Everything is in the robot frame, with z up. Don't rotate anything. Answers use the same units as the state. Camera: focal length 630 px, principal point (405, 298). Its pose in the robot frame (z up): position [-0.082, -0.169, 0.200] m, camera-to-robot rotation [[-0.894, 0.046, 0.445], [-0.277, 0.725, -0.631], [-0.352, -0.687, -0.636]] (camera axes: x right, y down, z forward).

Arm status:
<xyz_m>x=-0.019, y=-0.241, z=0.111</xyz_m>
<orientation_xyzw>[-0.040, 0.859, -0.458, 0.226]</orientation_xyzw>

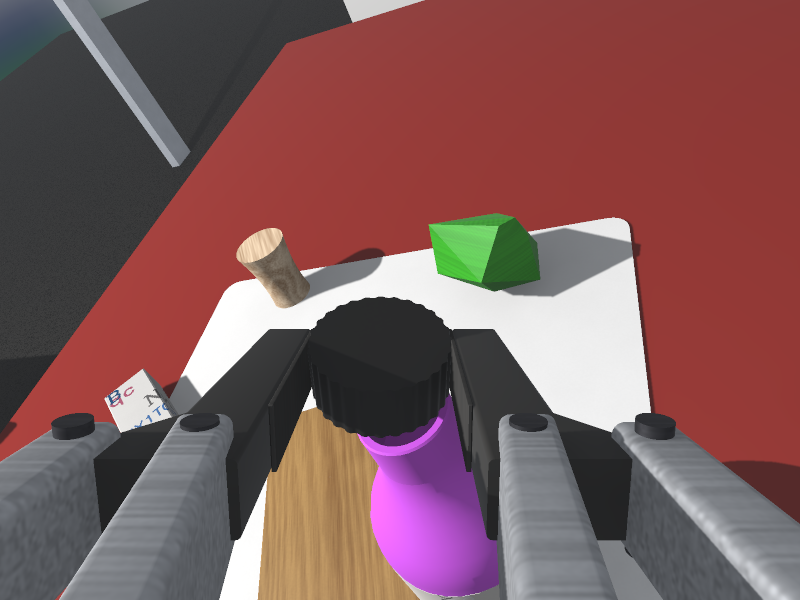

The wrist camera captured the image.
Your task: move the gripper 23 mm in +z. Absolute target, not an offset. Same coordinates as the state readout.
x=-0.019, y=-0.241, z=0.134
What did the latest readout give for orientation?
[-0.040, 0.859, -0.458, 0.226]
